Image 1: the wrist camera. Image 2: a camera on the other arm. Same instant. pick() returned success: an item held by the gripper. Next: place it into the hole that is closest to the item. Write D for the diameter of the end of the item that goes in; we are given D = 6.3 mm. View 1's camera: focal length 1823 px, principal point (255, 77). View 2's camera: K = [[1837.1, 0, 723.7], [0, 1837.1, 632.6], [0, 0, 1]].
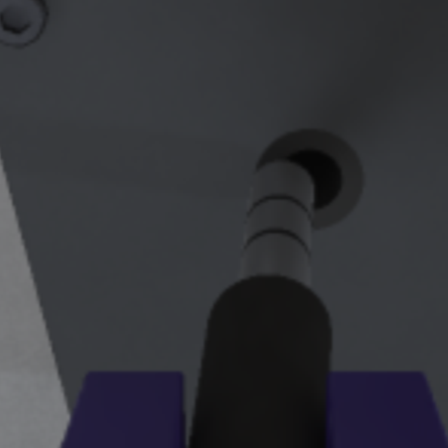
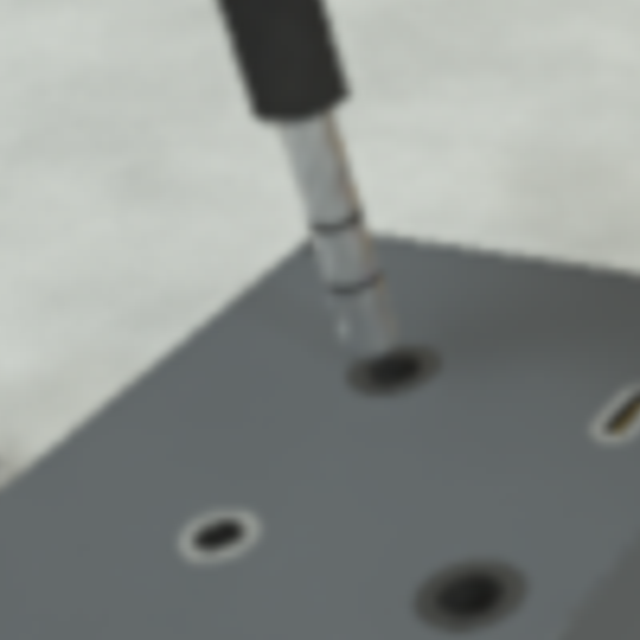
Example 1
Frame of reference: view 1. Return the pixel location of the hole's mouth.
(309, 180)

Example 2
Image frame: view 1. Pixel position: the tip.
(282, 186)

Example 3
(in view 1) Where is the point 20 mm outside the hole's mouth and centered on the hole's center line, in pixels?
(315, 269)

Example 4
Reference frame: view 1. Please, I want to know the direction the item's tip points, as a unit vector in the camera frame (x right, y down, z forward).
[0.05, -0.35, 0.93]

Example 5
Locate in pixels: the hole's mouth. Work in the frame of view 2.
(393, 370)

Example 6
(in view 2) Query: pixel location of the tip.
(374, 350)

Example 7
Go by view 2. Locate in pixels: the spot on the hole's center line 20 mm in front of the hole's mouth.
(353, 213)

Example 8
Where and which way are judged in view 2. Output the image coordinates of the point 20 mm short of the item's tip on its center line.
(327, 190)

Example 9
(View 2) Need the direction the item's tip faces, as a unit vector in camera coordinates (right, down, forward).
[0.14, 0.78, 0.61]

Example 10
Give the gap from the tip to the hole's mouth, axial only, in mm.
1.8

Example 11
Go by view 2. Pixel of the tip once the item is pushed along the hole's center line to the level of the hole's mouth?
(378, 363)

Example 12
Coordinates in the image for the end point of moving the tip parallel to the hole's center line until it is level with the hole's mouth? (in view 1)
(282, 178)

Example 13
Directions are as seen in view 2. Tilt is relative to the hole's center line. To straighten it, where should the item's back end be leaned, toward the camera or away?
It should be leaned toward the camera.

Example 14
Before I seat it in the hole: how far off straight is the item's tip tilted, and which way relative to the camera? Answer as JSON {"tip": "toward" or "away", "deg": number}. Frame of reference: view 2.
{"tip": "toward", "deg": 2}

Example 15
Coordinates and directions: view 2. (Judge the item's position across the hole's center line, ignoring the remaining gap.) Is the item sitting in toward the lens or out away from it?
out

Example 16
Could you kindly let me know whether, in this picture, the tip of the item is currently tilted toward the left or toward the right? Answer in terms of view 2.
The tip is tilted toward the right.

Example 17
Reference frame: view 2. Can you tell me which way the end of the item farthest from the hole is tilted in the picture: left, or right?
Left
